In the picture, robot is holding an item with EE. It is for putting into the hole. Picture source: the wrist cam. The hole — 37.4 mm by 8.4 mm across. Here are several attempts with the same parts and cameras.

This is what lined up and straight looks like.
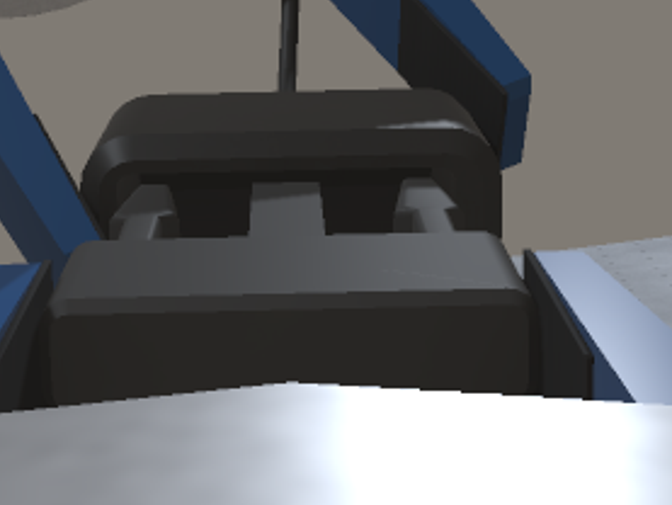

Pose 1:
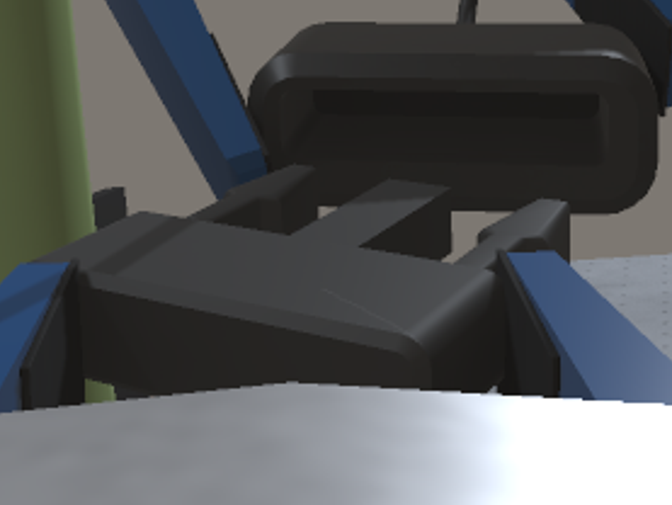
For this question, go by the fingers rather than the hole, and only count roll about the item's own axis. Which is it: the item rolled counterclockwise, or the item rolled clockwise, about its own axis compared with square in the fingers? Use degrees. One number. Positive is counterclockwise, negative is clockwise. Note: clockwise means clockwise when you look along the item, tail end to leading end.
1

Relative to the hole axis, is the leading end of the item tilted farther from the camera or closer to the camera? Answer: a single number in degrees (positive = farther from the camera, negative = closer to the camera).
-7

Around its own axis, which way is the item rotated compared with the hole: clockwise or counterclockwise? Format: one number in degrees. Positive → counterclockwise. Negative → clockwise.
0

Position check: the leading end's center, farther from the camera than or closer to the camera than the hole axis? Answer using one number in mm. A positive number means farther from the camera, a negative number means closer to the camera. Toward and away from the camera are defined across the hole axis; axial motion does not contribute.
6.2

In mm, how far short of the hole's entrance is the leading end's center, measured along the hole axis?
Hard to tell from nearly end-on: probably 8 to 25 mm. A look from the side would settle it.

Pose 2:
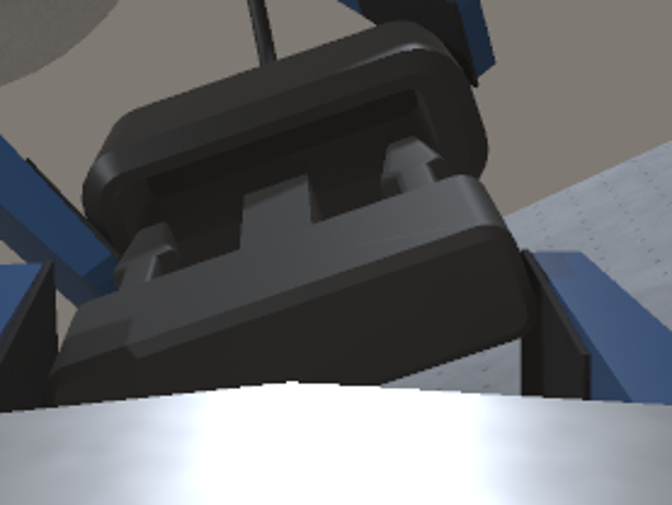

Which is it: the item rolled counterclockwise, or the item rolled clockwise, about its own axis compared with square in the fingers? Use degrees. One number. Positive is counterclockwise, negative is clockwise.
18

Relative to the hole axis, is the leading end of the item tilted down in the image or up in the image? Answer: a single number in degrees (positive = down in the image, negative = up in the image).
0

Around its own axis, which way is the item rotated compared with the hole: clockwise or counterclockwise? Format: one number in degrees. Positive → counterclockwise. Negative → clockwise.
0

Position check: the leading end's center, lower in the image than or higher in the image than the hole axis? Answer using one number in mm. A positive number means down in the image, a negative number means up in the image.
2.5

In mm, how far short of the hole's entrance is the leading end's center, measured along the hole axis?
Hard to tell from nearly end-on: probably 2 to 19 mm. A look from the side would settle it.

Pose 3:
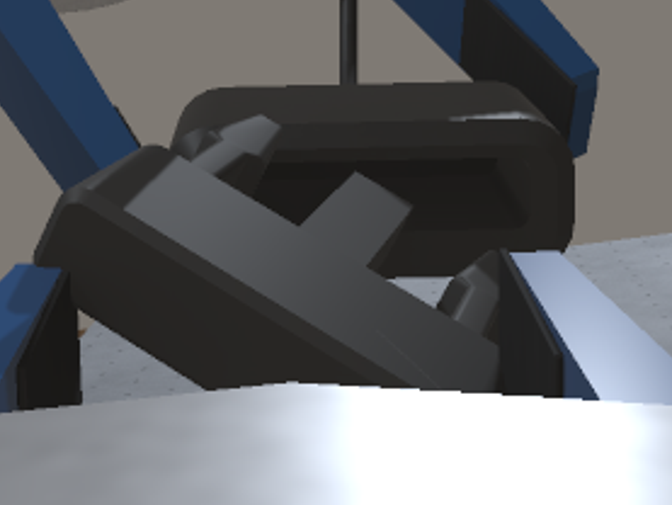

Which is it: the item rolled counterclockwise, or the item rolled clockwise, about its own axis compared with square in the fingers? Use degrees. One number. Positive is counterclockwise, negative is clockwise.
-28

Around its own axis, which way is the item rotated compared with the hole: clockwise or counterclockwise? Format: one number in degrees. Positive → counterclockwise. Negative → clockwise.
-28

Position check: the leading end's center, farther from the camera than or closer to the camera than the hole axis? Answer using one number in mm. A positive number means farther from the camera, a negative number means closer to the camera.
0.0

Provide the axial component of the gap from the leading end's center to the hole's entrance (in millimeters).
7.4

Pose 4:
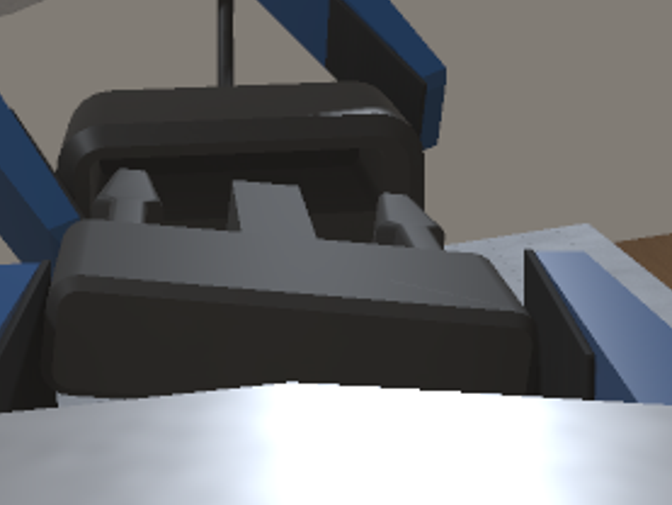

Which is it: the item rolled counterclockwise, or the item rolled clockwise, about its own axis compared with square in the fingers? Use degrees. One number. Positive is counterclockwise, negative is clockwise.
-8

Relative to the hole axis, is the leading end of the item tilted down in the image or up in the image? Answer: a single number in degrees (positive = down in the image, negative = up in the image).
0

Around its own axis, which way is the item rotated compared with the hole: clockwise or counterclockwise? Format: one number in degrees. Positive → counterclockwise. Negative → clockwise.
-8

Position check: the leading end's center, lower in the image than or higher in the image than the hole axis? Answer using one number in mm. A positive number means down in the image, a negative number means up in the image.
-3.3

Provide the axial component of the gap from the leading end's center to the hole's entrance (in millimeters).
24.4

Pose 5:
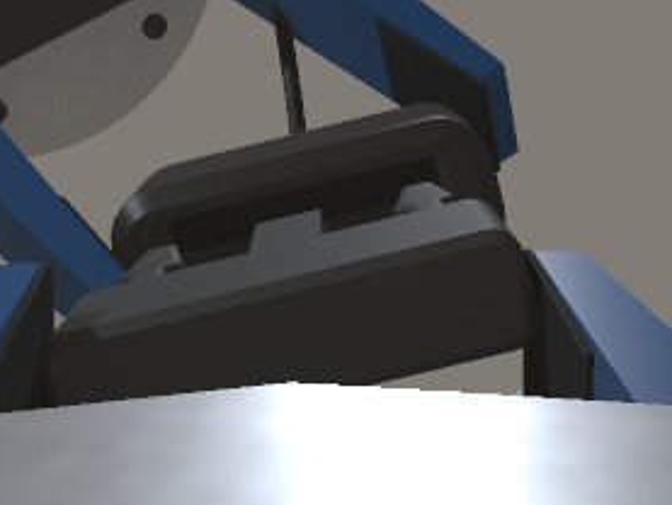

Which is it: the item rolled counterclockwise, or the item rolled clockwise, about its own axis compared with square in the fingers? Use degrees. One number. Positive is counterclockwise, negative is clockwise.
13

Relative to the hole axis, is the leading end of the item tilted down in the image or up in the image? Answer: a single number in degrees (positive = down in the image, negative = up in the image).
0

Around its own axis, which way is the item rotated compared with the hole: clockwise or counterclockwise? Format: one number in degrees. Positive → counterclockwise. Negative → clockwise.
0

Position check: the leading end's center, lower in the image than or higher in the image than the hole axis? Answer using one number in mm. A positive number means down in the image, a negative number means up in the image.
0.2

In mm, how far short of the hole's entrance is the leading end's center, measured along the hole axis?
Hard to tell from nearly end-on: probably 7 to 25 mm. A look from the side would settle it.

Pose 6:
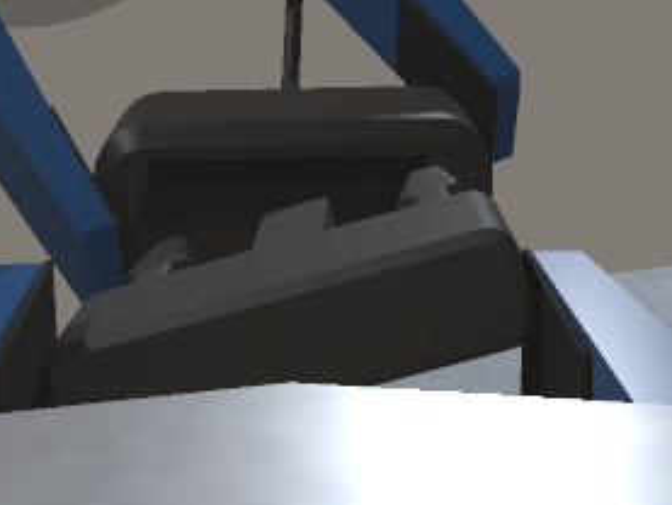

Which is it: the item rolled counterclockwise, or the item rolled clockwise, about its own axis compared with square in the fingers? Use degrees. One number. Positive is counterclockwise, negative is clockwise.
15

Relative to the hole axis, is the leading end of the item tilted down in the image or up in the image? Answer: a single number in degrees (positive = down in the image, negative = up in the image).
3

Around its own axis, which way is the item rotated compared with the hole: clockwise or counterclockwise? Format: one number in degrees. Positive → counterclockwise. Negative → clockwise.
15

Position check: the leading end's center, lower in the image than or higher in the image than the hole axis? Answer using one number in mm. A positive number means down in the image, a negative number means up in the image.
1.9

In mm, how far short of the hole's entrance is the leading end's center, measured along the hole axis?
Hard to tell from nearly end-on: probably 5 to 22 mm. A look from the side would settle it.

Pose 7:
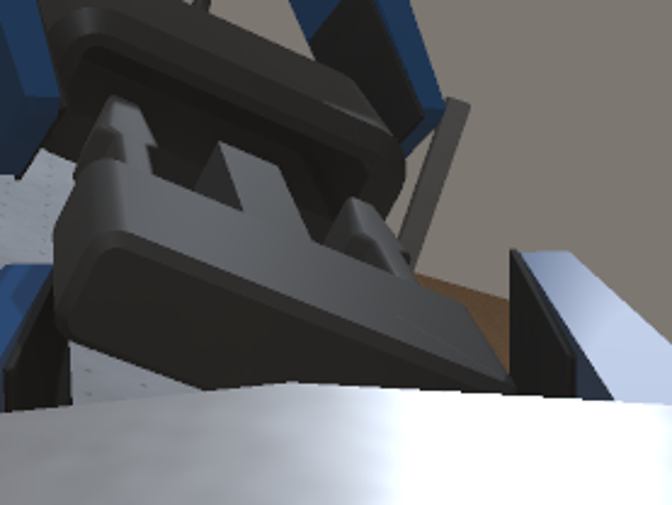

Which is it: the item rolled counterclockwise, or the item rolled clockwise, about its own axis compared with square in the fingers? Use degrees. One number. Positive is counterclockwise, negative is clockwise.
-29

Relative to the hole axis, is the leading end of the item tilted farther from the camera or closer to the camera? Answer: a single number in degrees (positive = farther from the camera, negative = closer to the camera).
0

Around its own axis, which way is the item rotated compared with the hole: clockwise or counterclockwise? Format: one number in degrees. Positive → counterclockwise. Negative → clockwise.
0

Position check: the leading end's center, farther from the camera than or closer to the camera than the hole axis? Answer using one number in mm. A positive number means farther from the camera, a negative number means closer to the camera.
0.4

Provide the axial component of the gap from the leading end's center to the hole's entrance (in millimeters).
12.4
